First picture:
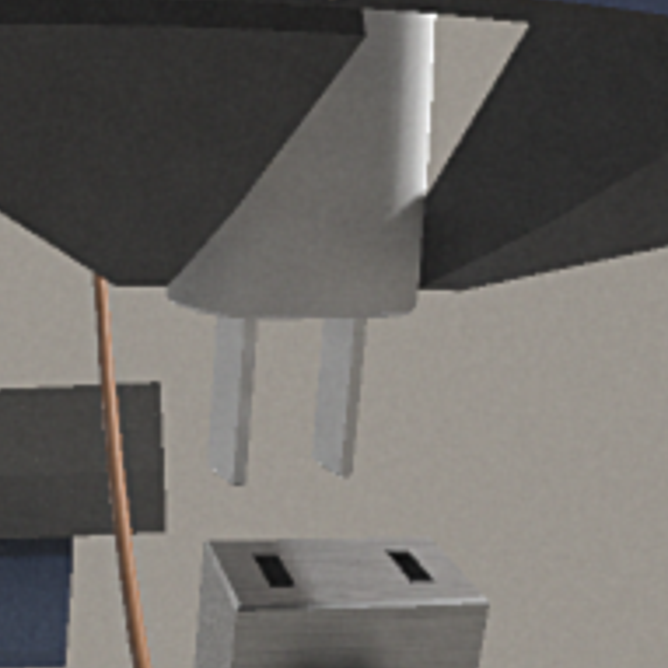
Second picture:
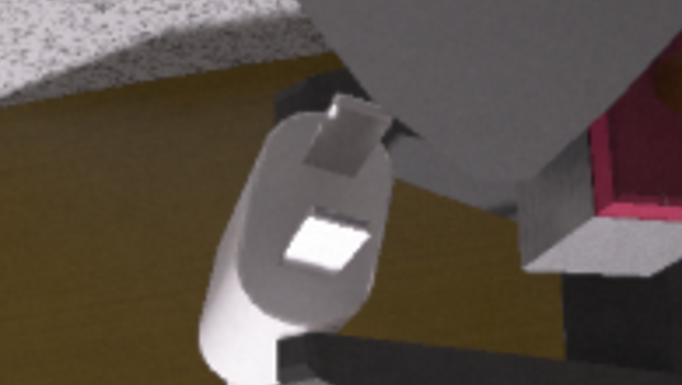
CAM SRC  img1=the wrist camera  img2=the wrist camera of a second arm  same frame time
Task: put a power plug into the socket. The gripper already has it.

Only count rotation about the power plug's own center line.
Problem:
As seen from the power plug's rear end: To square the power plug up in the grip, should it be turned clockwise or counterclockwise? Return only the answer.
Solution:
clockwise
